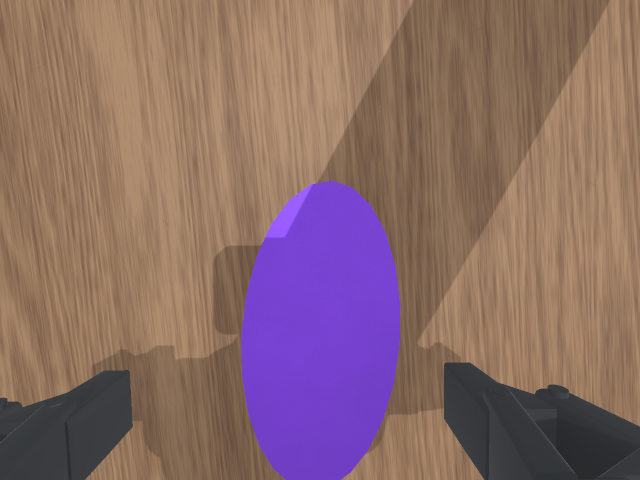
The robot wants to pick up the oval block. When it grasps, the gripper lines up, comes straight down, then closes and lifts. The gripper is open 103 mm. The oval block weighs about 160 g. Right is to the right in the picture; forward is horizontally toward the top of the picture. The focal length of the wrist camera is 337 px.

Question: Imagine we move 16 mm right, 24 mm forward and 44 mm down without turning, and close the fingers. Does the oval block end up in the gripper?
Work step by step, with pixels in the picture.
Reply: Open fingertips: [217, 295] and [443, 291]
Their height above the table: 8 mm
Way in: clear.
The fingers overlap it by 22 mm from their tips.
Width at the pads: 61 mm
Once gripped, the pads press on it about 5° from head-on.
Weight: about 160 g
Center of mass: [320, 327], 14 mm horizontally from the middle of where it's gripped
The pads can hold that.
Answer: Yes

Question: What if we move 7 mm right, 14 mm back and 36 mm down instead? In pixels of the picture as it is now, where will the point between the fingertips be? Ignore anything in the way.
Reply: [310, 382]

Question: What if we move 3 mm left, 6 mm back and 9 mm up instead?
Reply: [277, 429]

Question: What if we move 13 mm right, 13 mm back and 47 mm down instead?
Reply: [325, 369]

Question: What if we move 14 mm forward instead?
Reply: [288, 353]
